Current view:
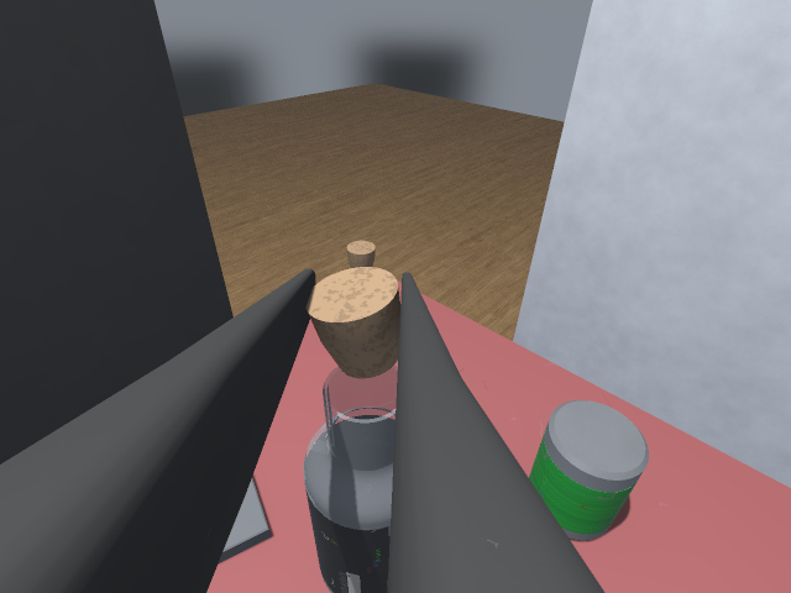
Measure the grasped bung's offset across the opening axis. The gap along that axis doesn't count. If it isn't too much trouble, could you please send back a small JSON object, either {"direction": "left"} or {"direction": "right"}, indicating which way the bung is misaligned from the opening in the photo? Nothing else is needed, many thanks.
{"direction": "right"}
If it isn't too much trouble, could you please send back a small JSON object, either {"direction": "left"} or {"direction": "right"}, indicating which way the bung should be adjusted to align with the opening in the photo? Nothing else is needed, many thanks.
{"direction": "left"}
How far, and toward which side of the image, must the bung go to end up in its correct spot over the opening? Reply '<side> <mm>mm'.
left 1.1mm
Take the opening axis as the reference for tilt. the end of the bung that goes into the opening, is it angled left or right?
right
